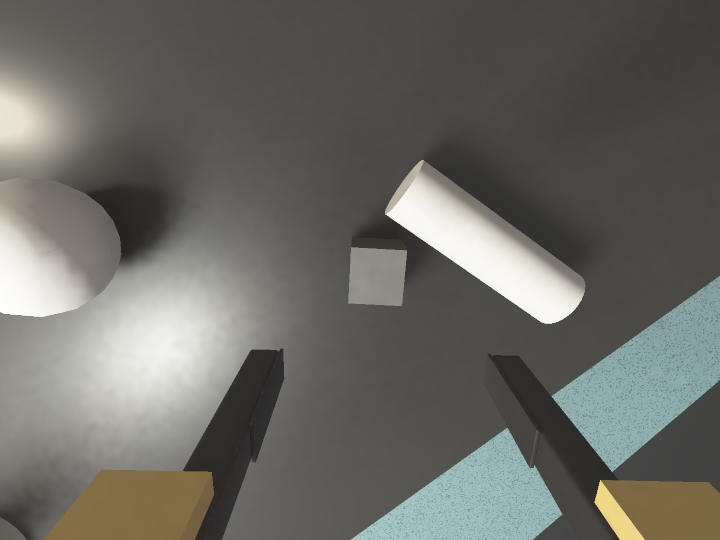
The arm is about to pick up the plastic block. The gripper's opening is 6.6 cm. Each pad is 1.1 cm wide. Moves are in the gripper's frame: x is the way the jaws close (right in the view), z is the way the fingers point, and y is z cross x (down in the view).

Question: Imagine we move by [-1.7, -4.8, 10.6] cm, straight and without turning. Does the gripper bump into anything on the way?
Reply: Yes.
